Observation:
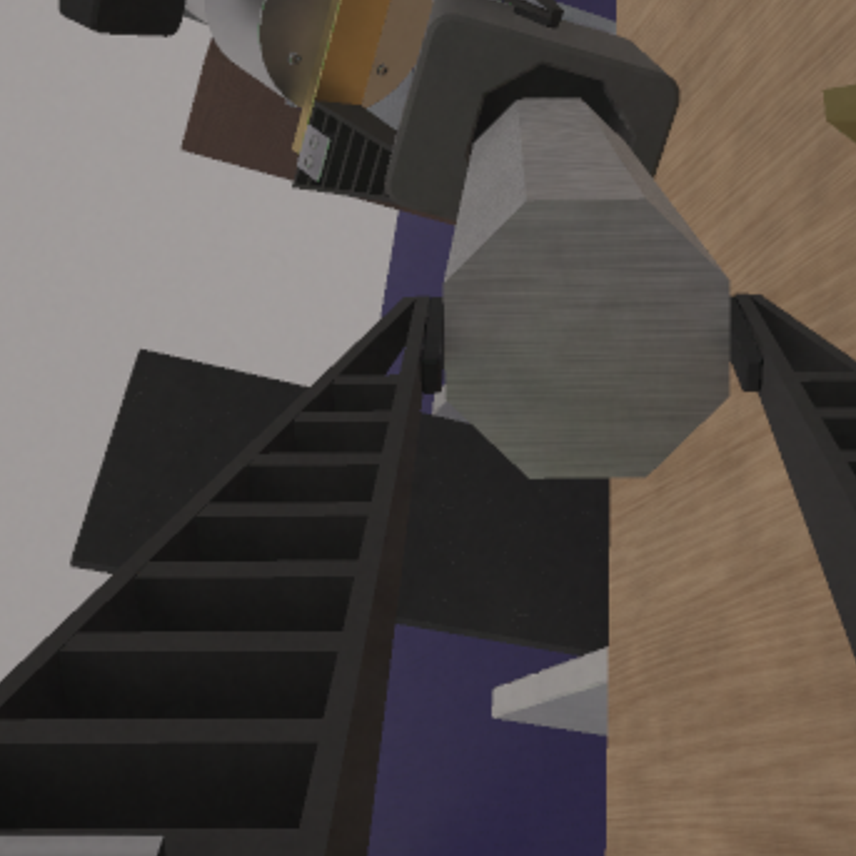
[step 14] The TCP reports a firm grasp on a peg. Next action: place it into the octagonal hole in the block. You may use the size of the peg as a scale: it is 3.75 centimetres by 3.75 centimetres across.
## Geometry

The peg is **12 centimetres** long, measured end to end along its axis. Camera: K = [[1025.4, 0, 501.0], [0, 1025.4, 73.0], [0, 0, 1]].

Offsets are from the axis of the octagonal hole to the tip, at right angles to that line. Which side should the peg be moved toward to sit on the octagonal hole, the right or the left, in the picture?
right
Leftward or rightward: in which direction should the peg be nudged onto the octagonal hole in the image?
Rightward
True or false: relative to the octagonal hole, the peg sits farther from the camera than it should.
False
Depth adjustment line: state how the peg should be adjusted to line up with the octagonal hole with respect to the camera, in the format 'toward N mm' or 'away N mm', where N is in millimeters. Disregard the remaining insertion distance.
away 1.8 mm
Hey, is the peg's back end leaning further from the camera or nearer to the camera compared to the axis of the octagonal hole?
nearer
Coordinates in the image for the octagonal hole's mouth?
[550, 146]
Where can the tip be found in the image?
[549, 174]
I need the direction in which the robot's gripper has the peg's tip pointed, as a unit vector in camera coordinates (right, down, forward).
[0.01, -0.08, 1.00]
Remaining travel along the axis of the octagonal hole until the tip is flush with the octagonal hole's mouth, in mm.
Can't tell exactly at this size: probably 8 to 37 mm. A closer look would settle it.
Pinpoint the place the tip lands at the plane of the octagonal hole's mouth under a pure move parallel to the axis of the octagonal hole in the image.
[539, 143]
